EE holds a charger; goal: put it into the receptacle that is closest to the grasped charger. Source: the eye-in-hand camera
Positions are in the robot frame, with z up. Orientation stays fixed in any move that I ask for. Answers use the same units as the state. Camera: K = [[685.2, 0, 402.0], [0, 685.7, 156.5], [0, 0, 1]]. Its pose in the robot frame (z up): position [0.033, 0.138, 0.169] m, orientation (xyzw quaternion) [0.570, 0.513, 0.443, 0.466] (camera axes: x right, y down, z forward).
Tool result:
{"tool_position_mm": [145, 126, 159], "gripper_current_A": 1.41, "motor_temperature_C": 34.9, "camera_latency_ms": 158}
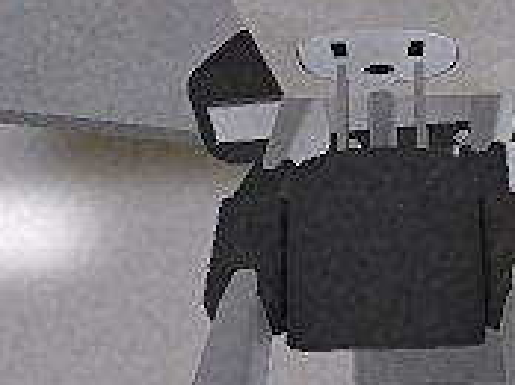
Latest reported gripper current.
1.41 A
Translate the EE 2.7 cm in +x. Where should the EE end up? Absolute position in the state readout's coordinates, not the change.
[172, 126, 159]
